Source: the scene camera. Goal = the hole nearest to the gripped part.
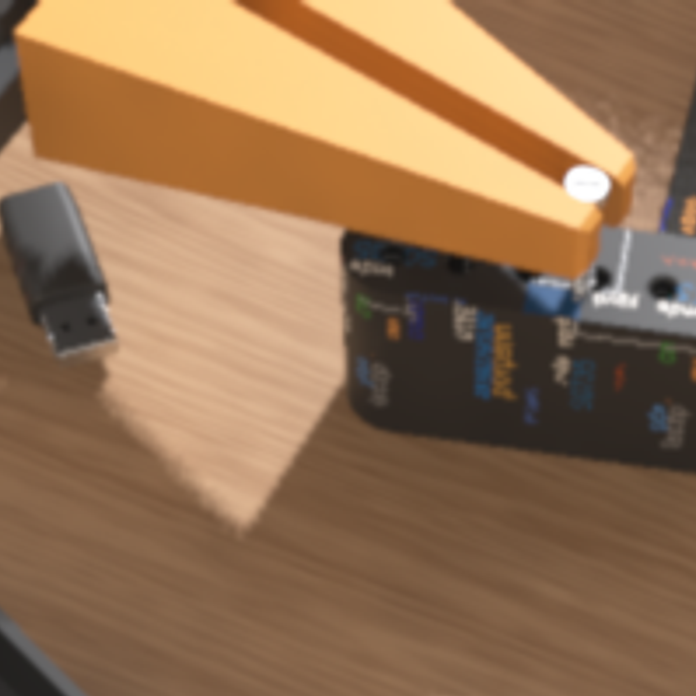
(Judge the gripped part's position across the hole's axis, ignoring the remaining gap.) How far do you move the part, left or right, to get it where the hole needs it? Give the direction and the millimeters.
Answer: 2.5 mm right
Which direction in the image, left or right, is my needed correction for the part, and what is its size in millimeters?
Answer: Right, 2.5 mm
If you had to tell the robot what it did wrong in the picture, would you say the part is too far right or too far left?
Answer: I'd say it's too far left.
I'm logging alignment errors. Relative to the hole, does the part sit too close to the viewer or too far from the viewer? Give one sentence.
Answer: It sits too close to the viewer.
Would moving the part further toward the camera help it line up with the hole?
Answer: No
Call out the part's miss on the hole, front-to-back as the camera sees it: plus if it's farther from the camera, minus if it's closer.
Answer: -1.4 mm
